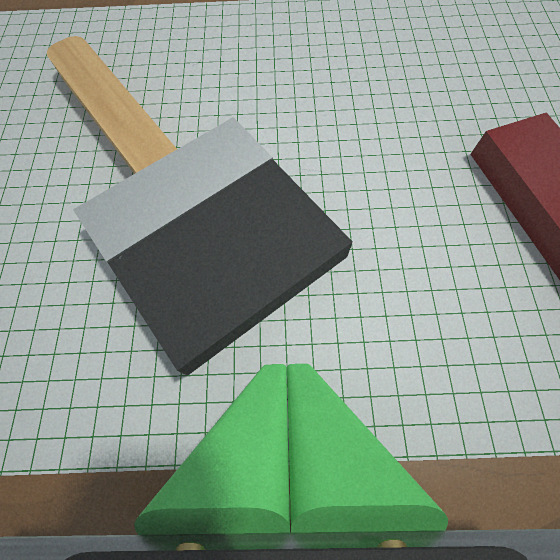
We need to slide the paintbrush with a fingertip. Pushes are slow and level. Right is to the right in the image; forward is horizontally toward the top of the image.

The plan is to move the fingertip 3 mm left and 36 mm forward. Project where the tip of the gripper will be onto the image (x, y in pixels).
(276, 265)

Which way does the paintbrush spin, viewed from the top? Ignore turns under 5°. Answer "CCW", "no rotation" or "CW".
CCW

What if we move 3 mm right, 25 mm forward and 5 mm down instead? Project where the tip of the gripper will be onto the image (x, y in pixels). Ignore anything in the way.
(294, 299)
